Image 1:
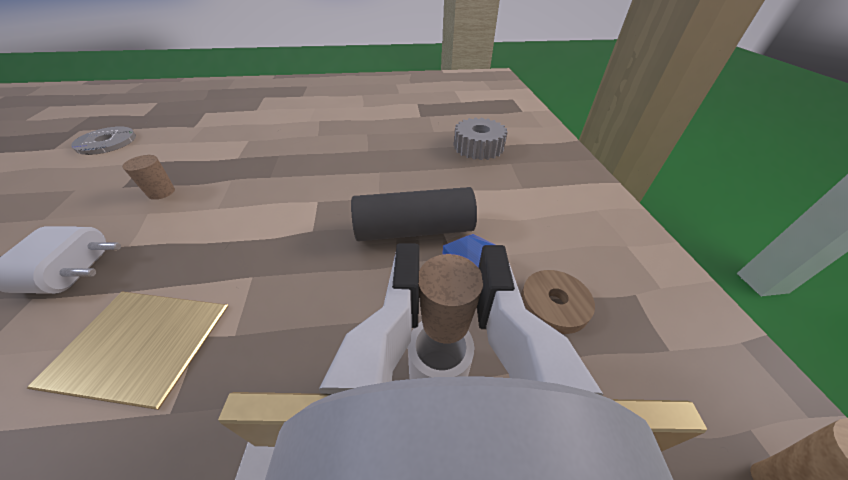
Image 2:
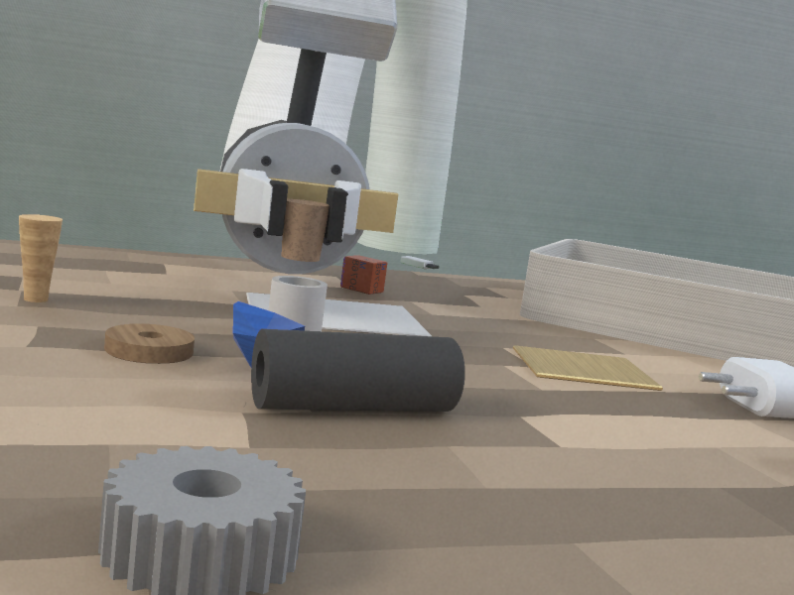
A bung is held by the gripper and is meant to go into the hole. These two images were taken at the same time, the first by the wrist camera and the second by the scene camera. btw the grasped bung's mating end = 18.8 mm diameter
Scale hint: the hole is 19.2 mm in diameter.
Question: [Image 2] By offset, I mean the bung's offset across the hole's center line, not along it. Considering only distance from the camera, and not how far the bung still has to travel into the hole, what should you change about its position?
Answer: Move it farther from the camera
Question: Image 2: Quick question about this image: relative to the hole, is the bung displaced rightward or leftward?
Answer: It's displaced leftward.
